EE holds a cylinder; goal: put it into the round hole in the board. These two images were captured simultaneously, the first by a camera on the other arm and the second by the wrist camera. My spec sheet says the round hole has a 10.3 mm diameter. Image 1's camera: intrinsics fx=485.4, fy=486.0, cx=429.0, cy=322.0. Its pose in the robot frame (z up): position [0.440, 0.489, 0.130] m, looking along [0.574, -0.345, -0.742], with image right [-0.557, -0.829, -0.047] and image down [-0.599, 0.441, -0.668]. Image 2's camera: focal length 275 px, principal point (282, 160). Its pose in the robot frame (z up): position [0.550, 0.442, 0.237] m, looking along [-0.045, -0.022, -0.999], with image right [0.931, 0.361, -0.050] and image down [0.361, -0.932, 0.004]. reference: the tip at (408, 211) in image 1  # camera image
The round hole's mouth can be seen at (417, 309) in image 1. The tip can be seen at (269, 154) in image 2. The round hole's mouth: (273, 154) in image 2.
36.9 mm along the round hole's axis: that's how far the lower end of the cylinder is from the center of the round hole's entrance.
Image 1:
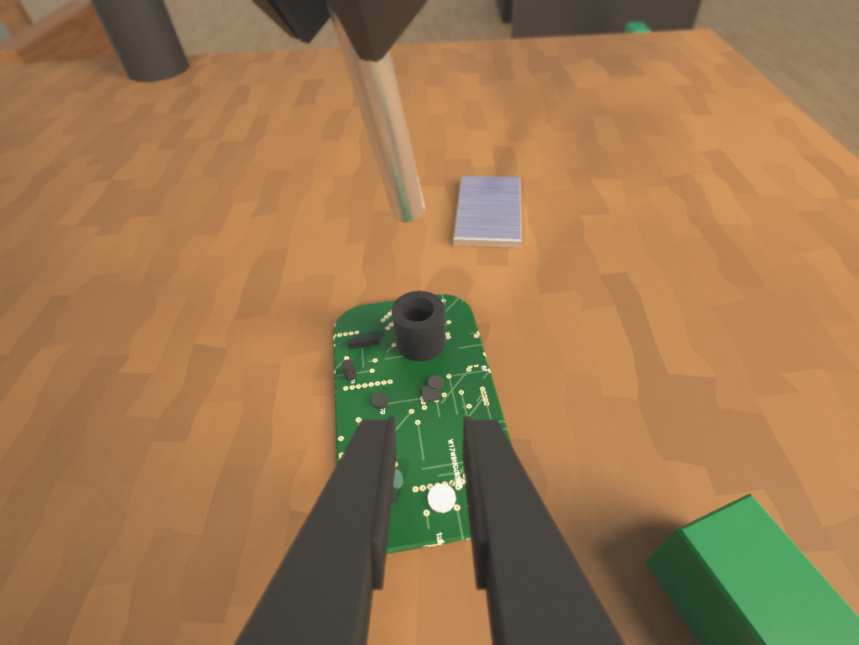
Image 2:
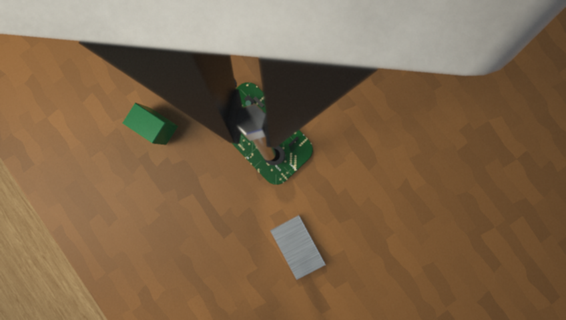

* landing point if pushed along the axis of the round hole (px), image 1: (417, 309)
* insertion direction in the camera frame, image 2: [0.05, 0.00, 1.00]
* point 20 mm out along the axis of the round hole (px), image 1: (413, 261)
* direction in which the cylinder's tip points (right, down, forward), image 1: [0.15, 0.50, 0.85]
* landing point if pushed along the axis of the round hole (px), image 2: (273, 154)
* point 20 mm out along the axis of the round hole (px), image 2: (271, 154)
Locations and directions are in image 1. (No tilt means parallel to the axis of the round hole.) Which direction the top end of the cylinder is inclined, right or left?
It is inclined to the left.
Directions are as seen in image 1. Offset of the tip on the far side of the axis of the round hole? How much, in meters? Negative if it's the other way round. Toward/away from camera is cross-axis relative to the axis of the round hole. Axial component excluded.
0.0001
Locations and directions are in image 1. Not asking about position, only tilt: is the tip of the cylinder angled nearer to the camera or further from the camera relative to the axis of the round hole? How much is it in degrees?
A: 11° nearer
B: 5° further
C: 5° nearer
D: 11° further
D
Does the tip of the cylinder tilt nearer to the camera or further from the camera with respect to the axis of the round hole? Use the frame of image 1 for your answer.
further
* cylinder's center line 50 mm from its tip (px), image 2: (256, 129)
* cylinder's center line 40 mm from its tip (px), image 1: (369, 63)
